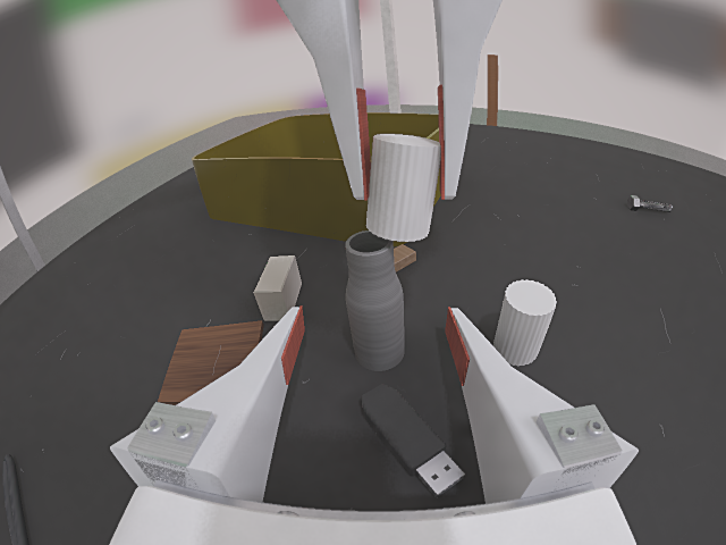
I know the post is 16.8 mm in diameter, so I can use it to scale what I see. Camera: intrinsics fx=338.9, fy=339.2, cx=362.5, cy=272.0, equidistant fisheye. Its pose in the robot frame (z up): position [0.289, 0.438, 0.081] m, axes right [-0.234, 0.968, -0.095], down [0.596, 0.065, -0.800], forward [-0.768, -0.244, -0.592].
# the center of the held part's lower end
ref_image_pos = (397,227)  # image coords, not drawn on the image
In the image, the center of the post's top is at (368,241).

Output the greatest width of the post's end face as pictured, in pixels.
48 px

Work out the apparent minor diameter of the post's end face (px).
25 px

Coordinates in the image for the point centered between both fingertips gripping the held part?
(405,194)

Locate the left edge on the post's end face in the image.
(345,243)

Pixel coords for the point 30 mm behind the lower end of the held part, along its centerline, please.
(407,143)

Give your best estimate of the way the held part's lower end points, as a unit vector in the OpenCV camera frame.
[-0.07, 0.85, 0.52]

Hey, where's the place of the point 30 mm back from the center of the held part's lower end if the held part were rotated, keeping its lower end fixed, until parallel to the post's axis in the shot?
(392,144)

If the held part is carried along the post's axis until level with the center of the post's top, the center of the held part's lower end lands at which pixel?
(397,234)

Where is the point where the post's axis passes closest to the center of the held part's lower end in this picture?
(368,234)

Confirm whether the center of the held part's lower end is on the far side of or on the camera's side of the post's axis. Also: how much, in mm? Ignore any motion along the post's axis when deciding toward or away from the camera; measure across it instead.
far side, 3.4 mm

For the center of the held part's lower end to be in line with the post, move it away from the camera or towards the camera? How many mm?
towards, 3.4 mm

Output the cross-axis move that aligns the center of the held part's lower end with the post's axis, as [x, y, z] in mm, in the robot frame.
[5.6, -9.4, 0.0]

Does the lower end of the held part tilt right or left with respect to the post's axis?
left

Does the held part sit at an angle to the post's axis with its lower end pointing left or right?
left

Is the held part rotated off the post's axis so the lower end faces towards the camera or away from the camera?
towards

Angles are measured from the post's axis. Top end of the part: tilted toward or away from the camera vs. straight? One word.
away

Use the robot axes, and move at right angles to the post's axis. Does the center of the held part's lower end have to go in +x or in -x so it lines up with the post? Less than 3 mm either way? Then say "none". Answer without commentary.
+x

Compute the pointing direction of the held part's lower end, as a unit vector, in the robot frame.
[0.12, -0.14, -0.98]

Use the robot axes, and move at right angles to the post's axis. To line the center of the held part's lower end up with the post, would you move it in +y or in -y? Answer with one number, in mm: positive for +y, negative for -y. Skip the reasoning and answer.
-9.4
